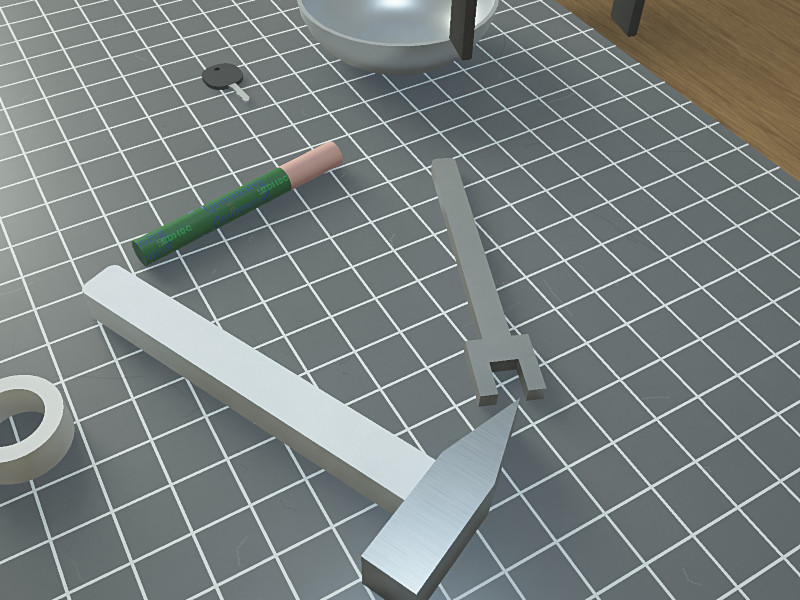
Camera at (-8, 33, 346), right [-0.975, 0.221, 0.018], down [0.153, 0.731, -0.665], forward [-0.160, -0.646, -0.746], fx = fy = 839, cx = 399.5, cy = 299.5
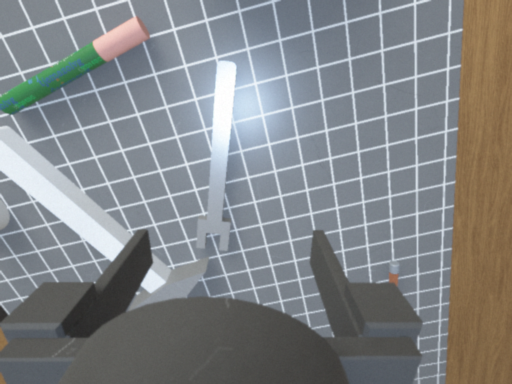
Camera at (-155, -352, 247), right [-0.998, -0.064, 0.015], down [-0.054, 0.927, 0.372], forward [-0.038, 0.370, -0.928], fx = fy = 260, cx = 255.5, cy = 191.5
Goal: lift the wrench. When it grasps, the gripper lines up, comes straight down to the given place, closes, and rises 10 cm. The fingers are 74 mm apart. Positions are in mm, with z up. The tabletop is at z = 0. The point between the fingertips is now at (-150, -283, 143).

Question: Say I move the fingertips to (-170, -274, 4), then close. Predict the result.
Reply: A finger hits the wrench on the way in.
